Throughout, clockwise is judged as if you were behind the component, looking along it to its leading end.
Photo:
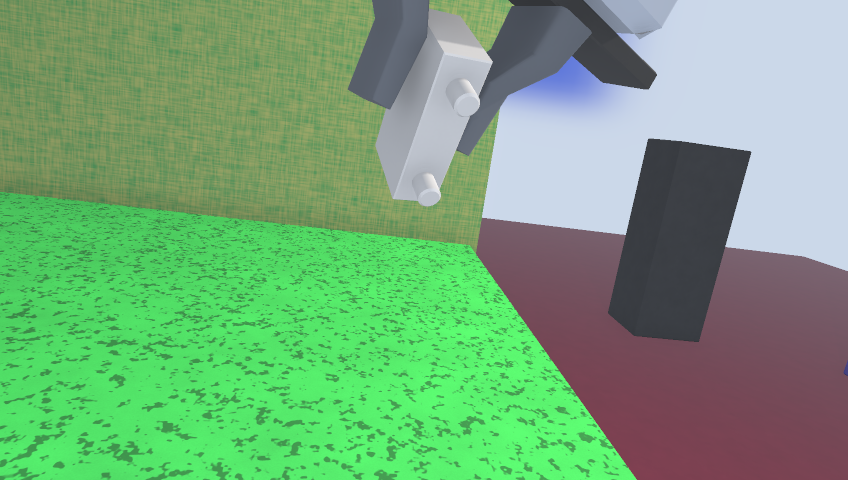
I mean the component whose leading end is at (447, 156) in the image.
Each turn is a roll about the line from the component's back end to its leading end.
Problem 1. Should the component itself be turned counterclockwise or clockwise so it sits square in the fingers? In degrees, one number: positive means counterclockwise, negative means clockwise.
21.0
